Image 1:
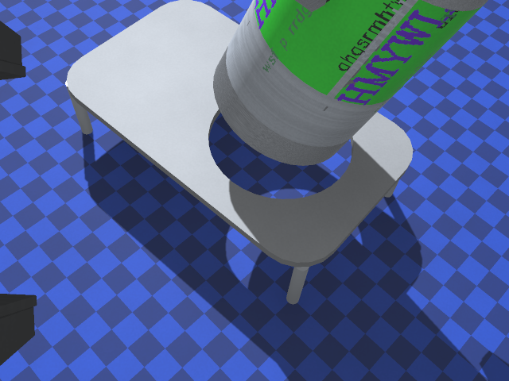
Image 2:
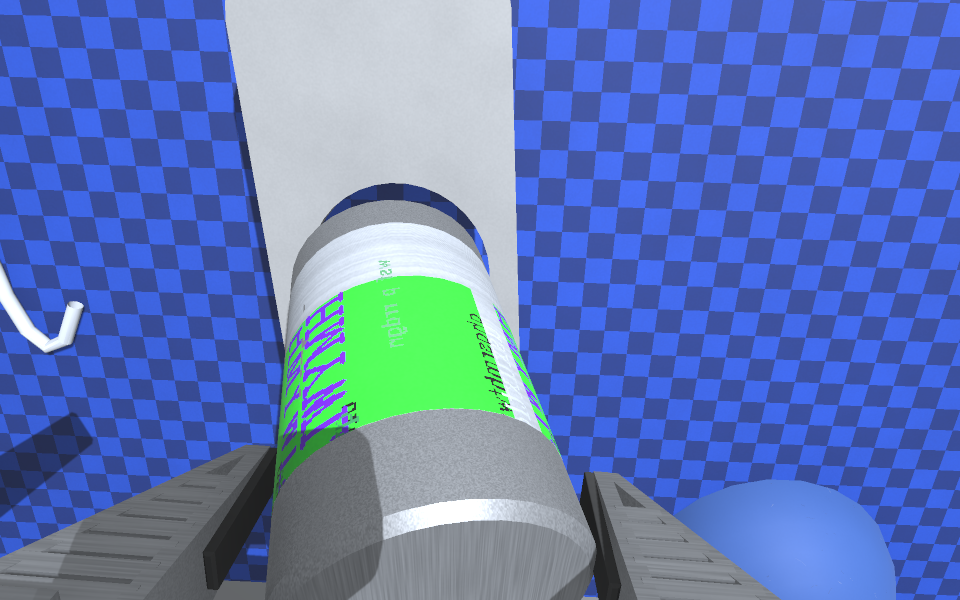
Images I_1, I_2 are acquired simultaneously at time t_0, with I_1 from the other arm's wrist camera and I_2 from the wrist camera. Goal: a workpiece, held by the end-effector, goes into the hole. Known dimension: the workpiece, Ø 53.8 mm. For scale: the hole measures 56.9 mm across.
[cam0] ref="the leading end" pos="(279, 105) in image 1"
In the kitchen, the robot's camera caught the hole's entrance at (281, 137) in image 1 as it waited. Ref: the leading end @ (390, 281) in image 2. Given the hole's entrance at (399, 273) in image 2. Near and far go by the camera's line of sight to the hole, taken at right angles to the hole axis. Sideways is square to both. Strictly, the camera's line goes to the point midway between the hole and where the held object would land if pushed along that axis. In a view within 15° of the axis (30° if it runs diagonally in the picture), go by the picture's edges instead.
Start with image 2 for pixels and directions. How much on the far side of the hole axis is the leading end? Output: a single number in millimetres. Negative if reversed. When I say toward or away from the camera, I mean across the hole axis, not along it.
-2.4
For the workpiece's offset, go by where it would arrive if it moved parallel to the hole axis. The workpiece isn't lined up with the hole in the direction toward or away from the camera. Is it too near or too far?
Too near
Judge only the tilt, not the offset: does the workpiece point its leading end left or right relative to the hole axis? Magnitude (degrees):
left, 20 deg
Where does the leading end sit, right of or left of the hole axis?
left
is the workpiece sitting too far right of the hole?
no
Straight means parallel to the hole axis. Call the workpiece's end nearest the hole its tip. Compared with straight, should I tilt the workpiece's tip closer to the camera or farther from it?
Farther from the camera.
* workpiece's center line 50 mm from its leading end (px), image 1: (355, 4)
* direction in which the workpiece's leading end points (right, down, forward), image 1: [-0.41, 0.48, 0.78]
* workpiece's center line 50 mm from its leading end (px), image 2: (410, 410)
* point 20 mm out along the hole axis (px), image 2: (387, 295)
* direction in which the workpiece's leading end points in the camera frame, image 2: [-0.21, -0.59, 0.78]
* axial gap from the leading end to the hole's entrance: 16.2 mm
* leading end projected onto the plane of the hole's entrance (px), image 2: (399, 265)
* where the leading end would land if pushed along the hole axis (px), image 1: (276, 133)
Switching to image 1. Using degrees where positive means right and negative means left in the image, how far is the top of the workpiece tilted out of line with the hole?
22°
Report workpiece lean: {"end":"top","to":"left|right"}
{"end":"top","to":"right"}
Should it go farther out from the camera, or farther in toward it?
Farther in toward the camera, 1.7 mm.
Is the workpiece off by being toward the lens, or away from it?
Away from the lens, 1.7 mm.
